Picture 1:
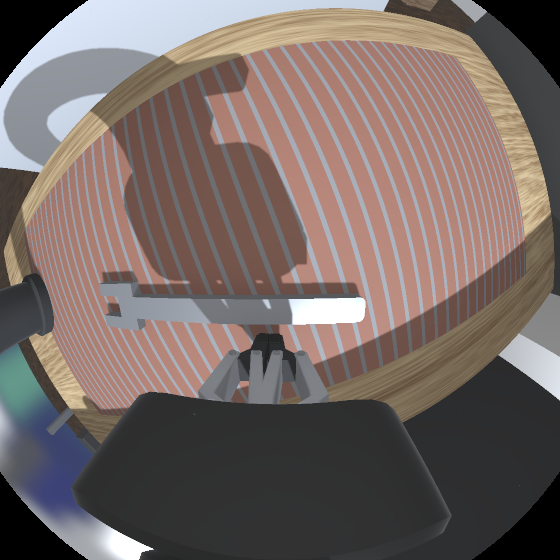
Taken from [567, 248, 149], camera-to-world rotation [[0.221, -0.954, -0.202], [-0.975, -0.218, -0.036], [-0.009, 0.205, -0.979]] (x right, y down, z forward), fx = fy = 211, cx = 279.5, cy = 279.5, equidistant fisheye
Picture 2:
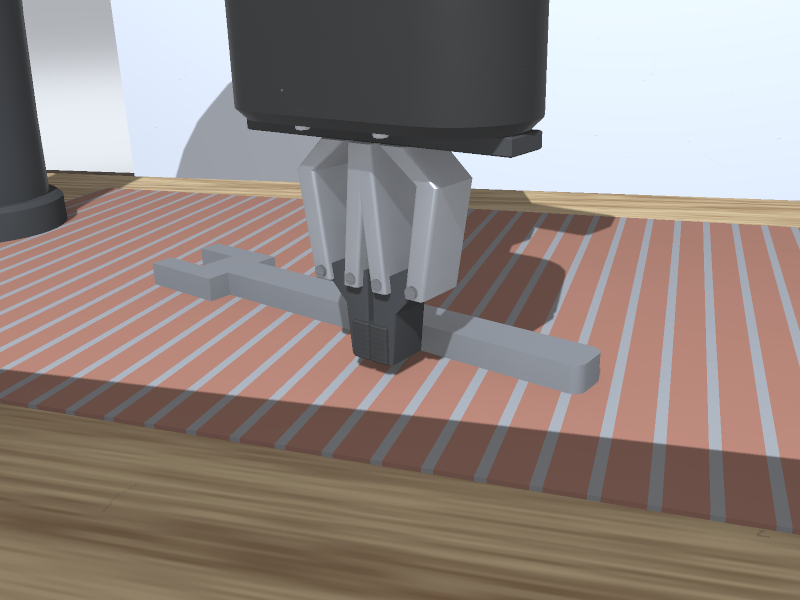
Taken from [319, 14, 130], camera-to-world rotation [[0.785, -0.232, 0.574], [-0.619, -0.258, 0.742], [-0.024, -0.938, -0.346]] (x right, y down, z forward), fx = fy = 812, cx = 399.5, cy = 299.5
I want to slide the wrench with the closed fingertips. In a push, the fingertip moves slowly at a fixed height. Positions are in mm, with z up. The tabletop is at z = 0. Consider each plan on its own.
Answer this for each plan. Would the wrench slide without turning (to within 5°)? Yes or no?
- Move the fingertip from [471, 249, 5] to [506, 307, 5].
Yes
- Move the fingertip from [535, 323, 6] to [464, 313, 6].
No
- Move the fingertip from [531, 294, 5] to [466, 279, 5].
No
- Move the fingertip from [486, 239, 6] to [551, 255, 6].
No
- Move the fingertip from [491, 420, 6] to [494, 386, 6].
Yes
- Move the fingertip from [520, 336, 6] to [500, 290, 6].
Yes
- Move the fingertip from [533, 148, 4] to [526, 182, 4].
Yes
